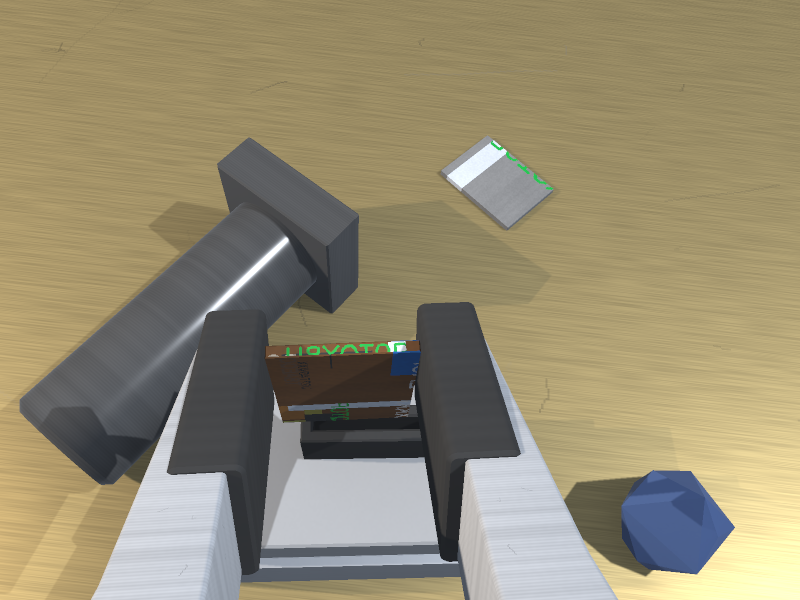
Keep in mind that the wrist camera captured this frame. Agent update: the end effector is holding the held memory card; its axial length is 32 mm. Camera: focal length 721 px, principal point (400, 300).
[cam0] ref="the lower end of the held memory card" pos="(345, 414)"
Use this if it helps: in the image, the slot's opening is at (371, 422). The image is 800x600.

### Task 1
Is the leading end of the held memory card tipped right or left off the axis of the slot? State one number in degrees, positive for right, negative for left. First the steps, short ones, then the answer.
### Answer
Leading end at (345, 414)
30 mm back along its center line: (343, 353)
If it were straight, that would be at (343, 353)
The difference has a component of 0.0 px left
At about 6.4 px/mm, that's 0.0 / 6.4 = 0.0 mm
Its tail end leans asin(0.0 / 30) = 0° that way
Answer: 0

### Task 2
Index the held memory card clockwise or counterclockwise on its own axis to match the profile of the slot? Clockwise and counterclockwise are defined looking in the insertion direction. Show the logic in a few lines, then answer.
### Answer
Across its leading end, its midline runs from (283, 417) to (407, 411)
Matched to the slot, that would run from (283, 415) to (407, 414)
So it's rolled about 2° counterclockwise
Answer: Clockwise

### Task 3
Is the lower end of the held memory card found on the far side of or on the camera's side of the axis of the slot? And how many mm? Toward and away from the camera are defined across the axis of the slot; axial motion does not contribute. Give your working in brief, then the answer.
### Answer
Leading end at (345, 414), slot at (371, 422)
Gap along the axis ≈ 14.1 mm
Pushed straight in, it lands at (346, 436)
Its miss has a component of 13.6 px towards the camera
Scale that way ≈ 4.58 px/mm
Offset = 13.6 / 4.58 = 3.0 mm
Answer: Camera's side, 3.0 mm
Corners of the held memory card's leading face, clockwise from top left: (283, 412), (406, 406), (407, 417), (283, 423)
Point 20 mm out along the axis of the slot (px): (373, 389)
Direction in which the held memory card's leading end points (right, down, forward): [-0.06, 0.46, 0.89]
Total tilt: 0 deg
